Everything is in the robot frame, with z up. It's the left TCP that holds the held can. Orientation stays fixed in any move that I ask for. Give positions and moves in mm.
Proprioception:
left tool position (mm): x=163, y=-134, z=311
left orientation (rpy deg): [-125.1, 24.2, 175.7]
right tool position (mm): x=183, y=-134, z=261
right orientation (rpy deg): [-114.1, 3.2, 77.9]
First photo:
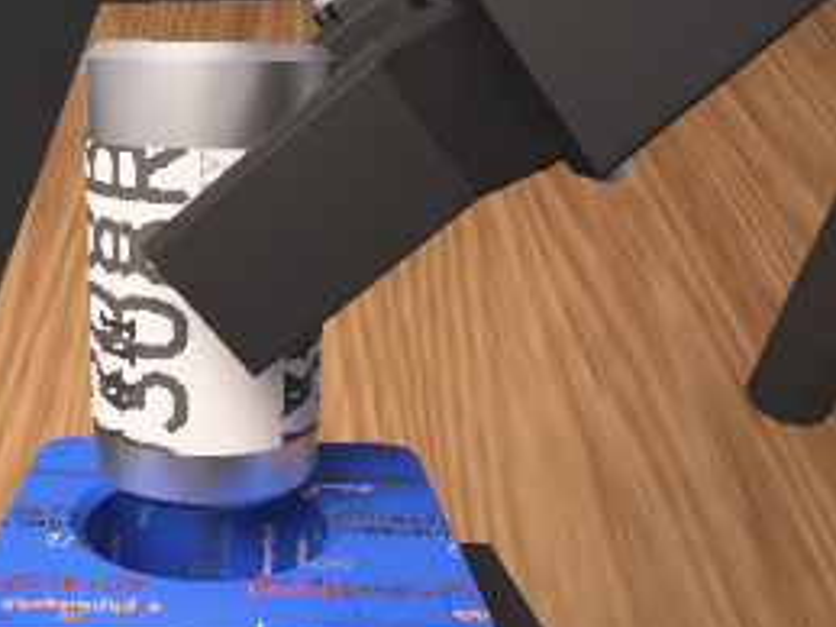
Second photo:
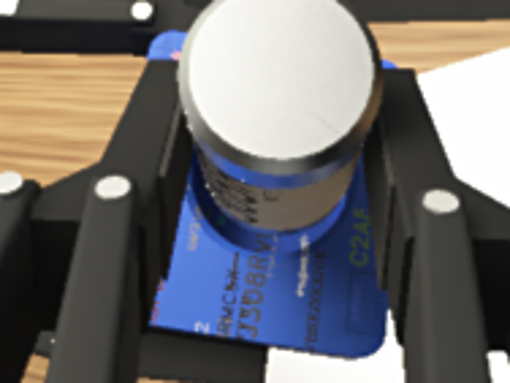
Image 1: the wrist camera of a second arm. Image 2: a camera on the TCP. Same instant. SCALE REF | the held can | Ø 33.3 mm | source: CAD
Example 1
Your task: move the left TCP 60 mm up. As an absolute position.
x=163, y=-134, z=371
